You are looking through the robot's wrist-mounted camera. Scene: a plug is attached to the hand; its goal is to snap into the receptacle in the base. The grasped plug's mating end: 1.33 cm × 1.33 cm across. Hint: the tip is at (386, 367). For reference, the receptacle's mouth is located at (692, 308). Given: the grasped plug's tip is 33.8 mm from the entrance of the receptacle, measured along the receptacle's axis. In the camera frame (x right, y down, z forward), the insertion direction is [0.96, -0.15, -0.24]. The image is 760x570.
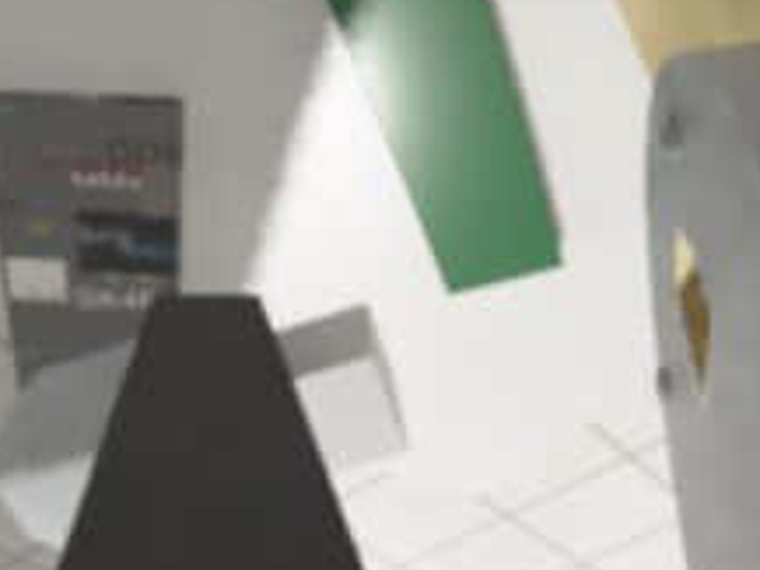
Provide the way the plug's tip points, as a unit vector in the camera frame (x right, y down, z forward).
[0.92, -0.30, -0.24]
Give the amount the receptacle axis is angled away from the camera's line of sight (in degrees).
79
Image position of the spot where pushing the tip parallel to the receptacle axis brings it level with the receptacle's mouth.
(694, 321)
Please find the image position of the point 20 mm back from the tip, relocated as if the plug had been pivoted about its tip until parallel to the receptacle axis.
(206, 392)
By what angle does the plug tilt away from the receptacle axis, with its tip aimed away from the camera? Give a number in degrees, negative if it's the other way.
-1
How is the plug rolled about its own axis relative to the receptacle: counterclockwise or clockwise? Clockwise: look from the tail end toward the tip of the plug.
counterclockwise
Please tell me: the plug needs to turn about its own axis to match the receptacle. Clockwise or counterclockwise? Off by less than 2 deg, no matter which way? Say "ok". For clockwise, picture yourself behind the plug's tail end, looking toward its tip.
clockwise
